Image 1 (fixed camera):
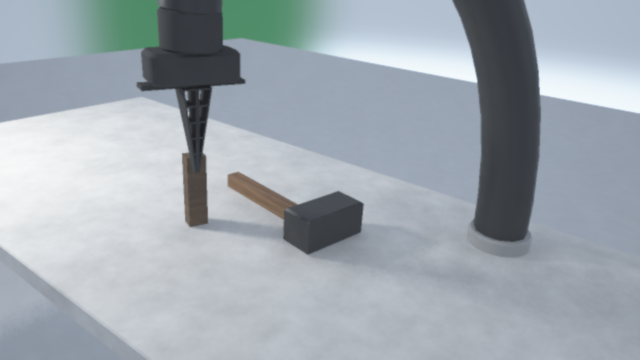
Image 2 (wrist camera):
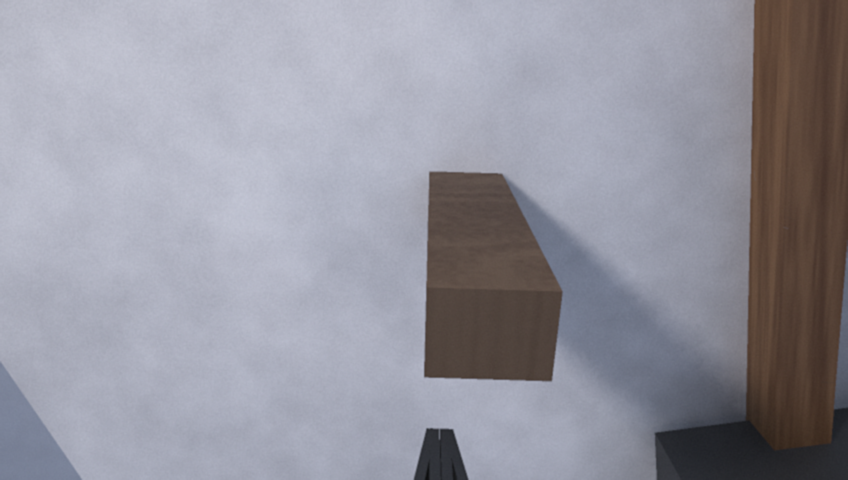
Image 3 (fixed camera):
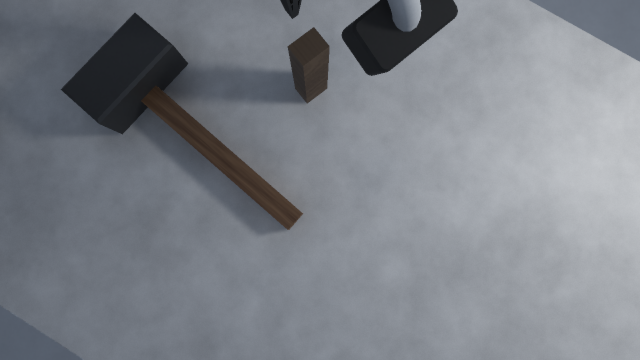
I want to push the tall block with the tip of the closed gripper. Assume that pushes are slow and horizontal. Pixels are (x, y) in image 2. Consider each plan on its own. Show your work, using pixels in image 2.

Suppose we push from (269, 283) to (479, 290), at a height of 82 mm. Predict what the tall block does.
Center of mass: (473, 247)
The push is 82 mm up, and the edge of the base is 14 mm past the center of mass.
Tipping takes table friction over about 0.2, and most tables have more.
Answer: It starts to tip over.

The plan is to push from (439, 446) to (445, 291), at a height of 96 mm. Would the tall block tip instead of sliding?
Center of mass: (473, 247)
The push is 96 mm up, and the edge of the base is 12 mm past the center of mass.
Tipping takes table friction over about 0.1, and most tables have more.
Answer: Yes.
